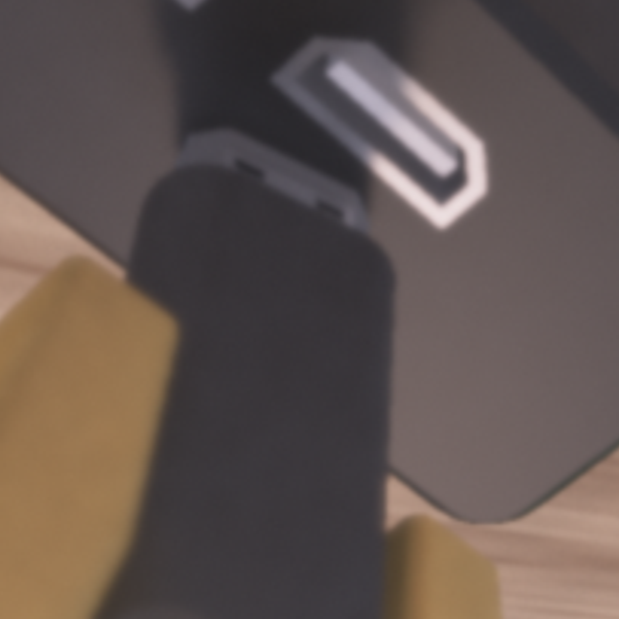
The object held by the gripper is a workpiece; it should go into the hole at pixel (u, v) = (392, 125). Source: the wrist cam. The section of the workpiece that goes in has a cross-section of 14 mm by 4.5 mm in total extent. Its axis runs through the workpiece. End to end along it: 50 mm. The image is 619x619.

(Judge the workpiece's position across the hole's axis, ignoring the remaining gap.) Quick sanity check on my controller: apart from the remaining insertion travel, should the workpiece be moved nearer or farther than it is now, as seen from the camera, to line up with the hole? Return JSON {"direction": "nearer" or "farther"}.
{"direction": "nearer"}

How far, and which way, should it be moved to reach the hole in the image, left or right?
7.3 mm right

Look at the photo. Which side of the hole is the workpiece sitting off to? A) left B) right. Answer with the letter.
A

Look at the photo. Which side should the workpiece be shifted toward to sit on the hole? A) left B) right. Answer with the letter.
B

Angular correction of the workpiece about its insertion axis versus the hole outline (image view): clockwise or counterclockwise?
clockwise
